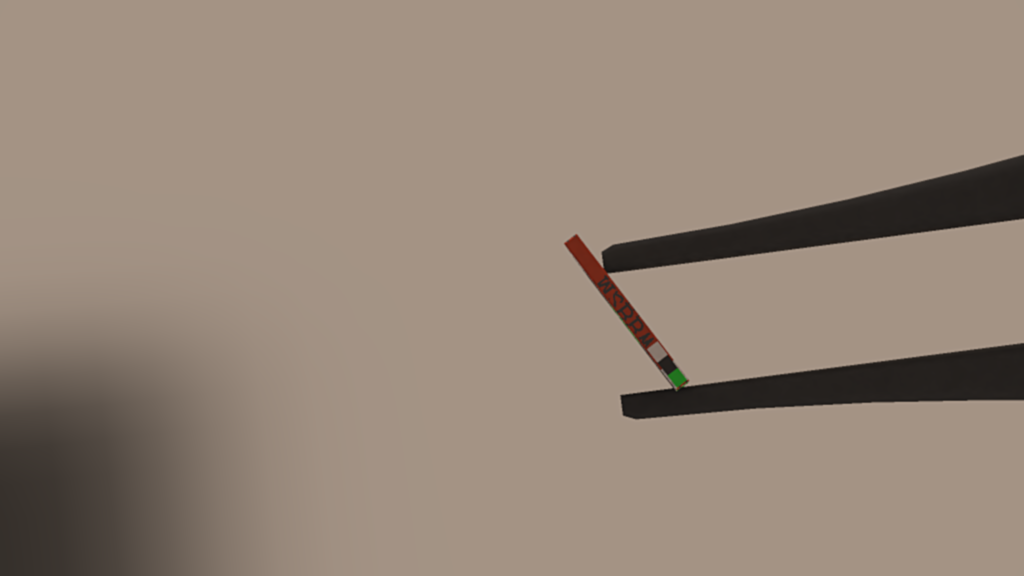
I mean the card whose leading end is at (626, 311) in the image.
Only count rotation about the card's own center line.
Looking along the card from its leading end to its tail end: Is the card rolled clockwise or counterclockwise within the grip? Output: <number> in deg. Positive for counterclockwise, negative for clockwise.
30.0
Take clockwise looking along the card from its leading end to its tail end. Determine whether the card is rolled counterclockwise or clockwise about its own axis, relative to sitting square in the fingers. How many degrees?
Counterclockwise, 30.0 degrees
